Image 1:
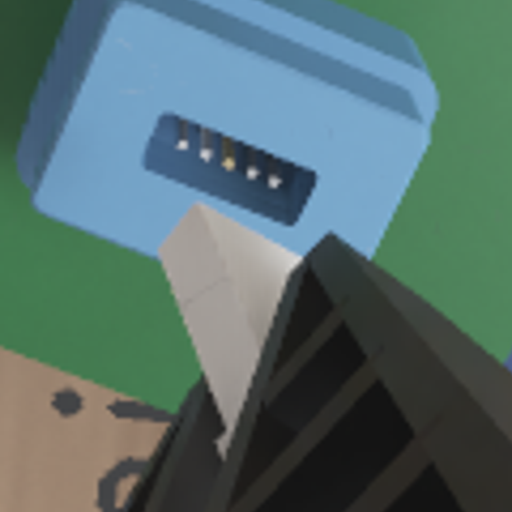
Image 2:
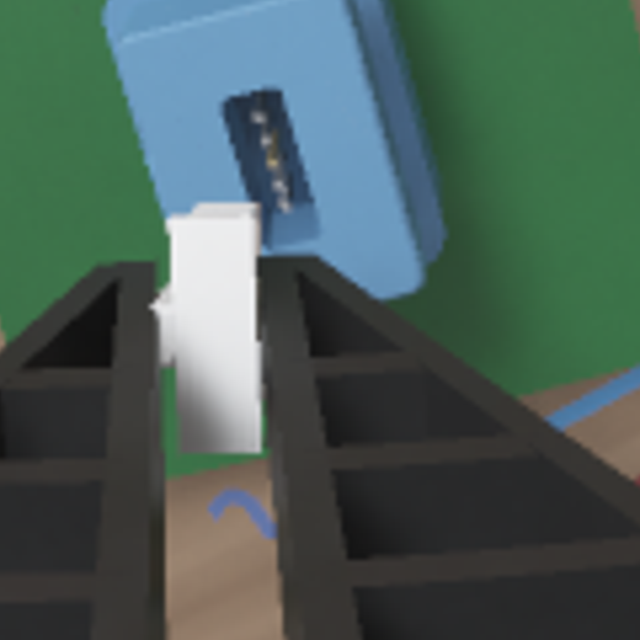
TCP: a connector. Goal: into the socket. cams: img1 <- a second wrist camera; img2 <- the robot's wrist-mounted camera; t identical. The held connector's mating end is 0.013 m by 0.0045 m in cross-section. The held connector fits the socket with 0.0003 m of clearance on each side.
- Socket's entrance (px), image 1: (229, 169)
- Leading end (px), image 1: (251, 265)
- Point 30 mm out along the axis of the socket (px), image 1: (241, 324)
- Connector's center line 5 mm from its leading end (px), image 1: (271, 307)
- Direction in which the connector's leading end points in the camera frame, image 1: [-0.27, -0.49, 0.83]
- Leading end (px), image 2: (231, 293)
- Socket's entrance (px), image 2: (271, 169)
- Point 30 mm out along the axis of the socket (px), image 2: (254, 321)
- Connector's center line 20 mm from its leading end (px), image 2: (217, 331)
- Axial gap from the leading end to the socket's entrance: 24.3 mm
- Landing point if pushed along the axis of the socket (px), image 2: (247, 174)
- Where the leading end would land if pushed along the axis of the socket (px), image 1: (240, 148)
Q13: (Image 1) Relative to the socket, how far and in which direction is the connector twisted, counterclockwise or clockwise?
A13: It's twisted 12.6° clockwise.
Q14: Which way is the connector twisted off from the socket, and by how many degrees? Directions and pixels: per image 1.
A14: Clockwise, 12.6°
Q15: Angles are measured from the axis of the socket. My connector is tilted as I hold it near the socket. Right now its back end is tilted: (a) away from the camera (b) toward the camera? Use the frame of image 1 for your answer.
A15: a
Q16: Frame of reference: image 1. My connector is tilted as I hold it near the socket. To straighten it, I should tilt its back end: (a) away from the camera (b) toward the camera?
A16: b
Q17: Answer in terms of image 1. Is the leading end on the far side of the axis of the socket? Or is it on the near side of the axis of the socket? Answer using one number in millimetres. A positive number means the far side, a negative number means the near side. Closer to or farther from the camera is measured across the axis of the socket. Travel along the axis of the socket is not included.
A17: -1.7
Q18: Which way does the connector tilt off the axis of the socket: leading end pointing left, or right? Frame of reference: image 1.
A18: Left
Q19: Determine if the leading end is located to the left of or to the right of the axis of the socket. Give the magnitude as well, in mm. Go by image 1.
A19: Right, 1.0 mm
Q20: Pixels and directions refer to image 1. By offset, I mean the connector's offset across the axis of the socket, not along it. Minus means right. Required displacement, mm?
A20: 1.0 mm
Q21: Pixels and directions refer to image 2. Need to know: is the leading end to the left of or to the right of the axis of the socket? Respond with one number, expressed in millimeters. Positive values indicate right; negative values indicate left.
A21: -1.9
